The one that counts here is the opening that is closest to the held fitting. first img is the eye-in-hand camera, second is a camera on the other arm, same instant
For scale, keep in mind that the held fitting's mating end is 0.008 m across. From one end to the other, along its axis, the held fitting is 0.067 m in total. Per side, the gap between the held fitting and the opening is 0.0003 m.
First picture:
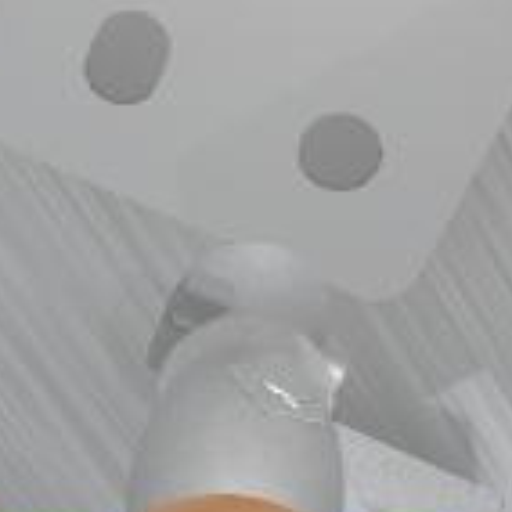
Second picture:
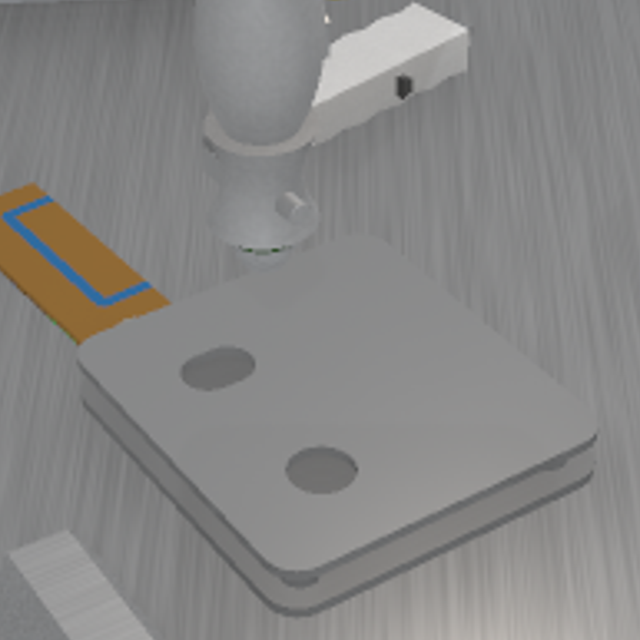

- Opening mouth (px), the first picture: [340, 152]
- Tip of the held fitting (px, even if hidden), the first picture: [257, 280]
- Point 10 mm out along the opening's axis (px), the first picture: [341, 190]
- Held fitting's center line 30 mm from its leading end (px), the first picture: [237, 488]
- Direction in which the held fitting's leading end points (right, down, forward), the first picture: [0.00, -0.39, 0.92]
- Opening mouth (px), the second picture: [321, 470]
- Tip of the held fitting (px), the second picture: [264, 260]
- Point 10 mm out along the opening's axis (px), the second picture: [321, 406]
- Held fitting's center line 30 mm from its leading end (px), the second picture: [259, 30]
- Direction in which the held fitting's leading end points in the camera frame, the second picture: [0.03, 0.78, 0.62]
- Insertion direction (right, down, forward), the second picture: [0.03, 0.78, 0.62]
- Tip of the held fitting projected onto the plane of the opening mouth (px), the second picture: [268, 451]
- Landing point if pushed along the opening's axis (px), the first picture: [268, 156]
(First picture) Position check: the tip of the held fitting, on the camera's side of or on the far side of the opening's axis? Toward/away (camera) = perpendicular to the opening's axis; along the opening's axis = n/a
Far side
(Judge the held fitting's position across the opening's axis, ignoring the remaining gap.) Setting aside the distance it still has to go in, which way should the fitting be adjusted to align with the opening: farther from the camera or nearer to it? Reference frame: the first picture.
Nearer
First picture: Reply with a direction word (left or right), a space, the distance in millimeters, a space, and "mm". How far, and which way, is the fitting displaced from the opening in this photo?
left 7 mm
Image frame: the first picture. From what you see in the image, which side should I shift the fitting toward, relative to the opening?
The right
